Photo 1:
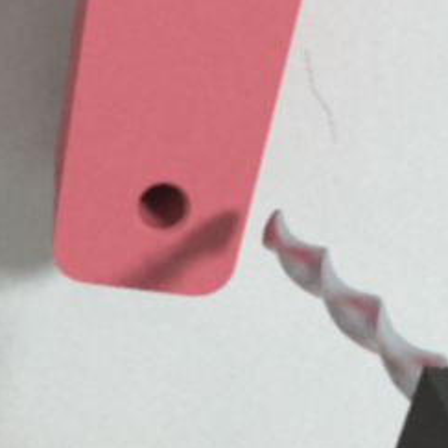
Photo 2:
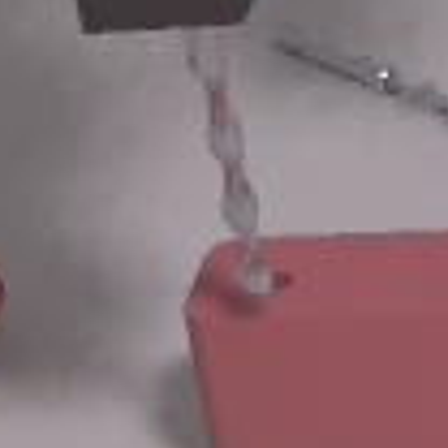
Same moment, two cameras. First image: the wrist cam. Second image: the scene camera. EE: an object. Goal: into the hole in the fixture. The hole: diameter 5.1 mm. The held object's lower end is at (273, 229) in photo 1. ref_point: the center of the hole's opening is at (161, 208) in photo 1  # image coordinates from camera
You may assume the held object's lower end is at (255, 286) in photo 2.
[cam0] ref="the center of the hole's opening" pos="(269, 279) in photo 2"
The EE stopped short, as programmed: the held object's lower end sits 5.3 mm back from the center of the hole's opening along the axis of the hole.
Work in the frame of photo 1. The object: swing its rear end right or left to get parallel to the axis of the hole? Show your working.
Leading end at (273, 229)
30 mm back along its center line: (419, 370)
If it were straight, that would be at (331, 383)
The difference has a component of 89.8 px right
At about 13.26 px/mm, that's 89.8 / 13.26 = 6.8 mm
Its rear end leans asin(6.8 / 30) = 13° that way, so its leading end points left
=> Left
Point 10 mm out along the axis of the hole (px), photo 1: (169, 248)
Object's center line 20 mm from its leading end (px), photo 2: (229, 159)
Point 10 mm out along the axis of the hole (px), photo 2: (256, 207)
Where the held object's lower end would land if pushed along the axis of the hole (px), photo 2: (262, 325)
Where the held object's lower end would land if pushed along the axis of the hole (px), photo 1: (265, 208)
